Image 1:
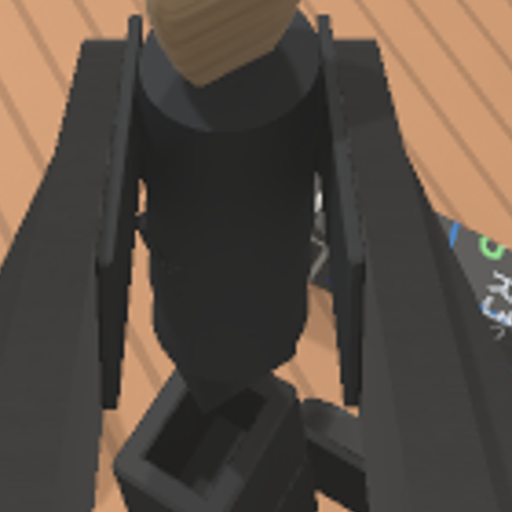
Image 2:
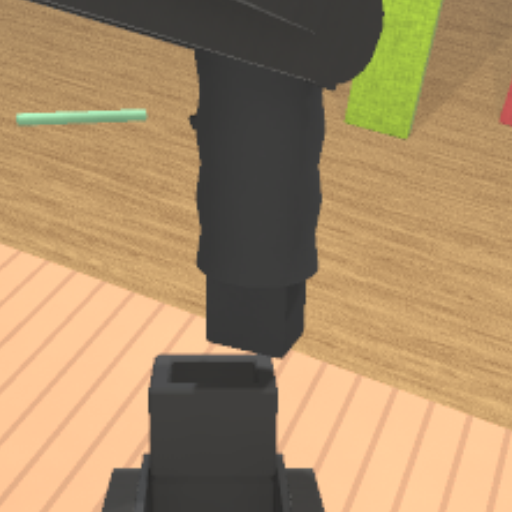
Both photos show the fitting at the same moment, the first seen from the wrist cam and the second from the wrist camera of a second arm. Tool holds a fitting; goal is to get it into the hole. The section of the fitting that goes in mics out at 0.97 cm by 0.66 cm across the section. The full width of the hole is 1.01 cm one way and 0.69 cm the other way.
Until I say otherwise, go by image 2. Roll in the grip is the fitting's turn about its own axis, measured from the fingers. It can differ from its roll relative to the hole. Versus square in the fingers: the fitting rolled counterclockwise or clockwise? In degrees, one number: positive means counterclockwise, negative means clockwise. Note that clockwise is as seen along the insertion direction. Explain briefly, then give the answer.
Across its leading end, its midline runs from (219, 331) to (292, 347)
Square in the fingers, that would run from (233, 323) to (278, 355)
So it's rolled about 31° counterclockwise
=> 31

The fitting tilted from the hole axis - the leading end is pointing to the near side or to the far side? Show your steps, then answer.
If it were straight, the fitting would be seen about 70° from end-on
It's seen about 61° from end-on
Its tail end leans 70 - 61 = 9° to the near side, so its leading end points to the far side
=> far side

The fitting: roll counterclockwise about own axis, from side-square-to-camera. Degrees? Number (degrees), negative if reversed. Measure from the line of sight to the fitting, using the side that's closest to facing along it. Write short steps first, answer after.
Across its leading end, its midline runs from (219, 331) to (292, 347)
Square to the camera, that would run from (216, 337) to (294, 340)
So it's rolled about 22° clockwise
=> -22

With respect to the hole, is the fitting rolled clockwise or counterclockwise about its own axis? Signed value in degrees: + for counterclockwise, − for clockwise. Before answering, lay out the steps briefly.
Across its leading end, its midline runs from (219, 331) to (292, 347)
Matched to the hole, that would run from (216, 339) to (294, 339)
So it's rolled about 26° clockwise
=> -26
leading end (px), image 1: (231, 357)
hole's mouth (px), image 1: (205, 426)
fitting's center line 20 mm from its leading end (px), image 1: (230, 243)
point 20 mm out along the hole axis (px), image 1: (172, 302)
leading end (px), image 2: (255, 339)
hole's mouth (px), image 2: (213, 370)
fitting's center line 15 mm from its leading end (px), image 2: (257, 220)
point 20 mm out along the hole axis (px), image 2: (213, 206)
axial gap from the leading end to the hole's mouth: 4.1 mm
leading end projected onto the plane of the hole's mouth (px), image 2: (254, 371)
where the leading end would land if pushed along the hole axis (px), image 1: (236, 380)

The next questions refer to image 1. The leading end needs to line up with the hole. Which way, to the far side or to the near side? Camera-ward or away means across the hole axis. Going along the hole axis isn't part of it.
near side

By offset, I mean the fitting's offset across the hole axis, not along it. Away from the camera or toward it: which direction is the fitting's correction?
Toward the camera.

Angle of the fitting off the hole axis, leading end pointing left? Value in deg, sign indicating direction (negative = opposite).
6
